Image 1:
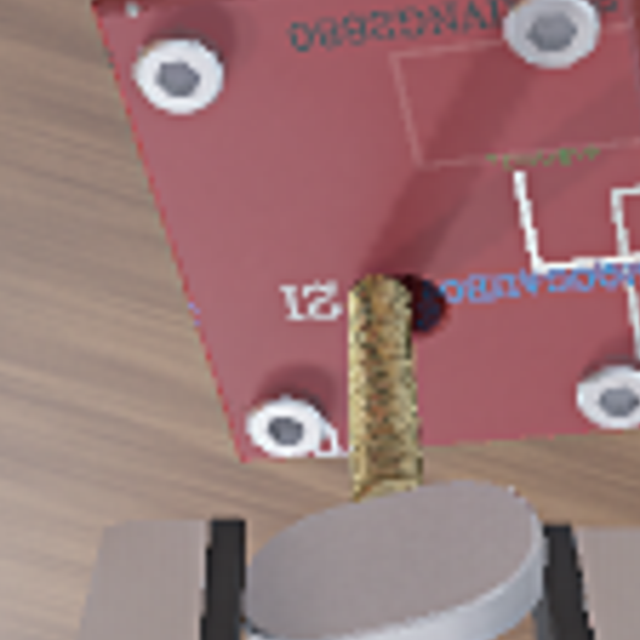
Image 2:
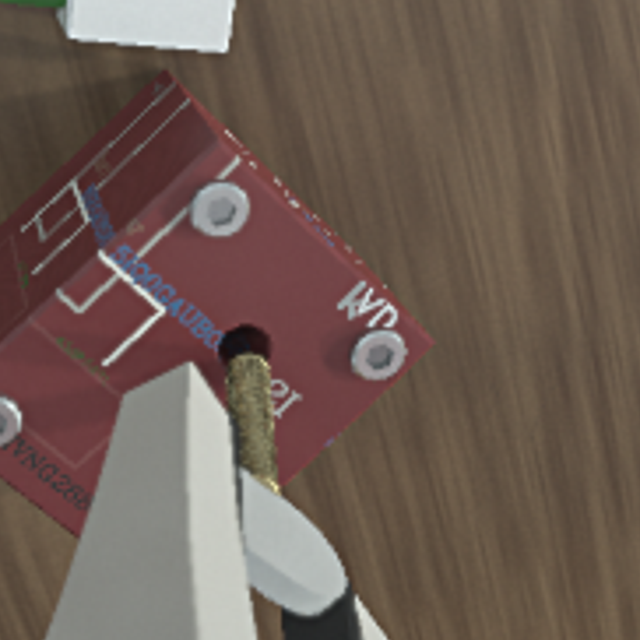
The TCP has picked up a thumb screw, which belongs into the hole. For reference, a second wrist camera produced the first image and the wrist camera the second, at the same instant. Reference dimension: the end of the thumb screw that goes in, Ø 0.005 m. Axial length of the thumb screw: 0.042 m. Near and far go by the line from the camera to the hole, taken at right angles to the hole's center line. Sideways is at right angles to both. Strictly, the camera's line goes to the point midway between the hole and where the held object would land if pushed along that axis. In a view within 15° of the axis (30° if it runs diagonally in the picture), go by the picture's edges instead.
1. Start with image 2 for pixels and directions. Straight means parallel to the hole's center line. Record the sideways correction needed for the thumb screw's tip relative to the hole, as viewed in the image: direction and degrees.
Left, 11.0°
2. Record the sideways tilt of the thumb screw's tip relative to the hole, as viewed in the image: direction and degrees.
Right, 11.0°
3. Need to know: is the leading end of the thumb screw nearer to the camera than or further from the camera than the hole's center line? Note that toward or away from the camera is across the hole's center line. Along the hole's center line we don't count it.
Further
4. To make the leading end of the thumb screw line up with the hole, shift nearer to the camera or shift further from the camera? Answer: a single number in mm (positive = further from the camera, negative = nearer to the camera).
-3
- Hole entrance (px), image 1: [409, 307]
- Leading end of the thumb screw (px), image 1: [378, 300]
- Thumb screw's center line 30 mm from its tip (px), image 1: [389, 531]
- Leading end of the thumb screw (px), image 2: [247, 371]
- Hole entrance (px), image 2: [243, 350]
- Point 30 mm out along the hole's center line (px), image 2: [315, 474]
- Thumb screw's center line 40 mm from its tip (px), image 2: [256, 563]
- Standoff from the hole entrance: 1 mm
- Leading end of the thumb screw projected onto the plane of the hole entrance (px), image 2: [246, 369]
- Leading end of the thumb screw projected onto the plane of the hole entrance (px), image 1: [378, 295]
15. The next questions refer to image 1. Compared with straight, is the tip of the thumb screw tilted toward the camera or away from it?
The tip is tilted 10.9° away from the camera.
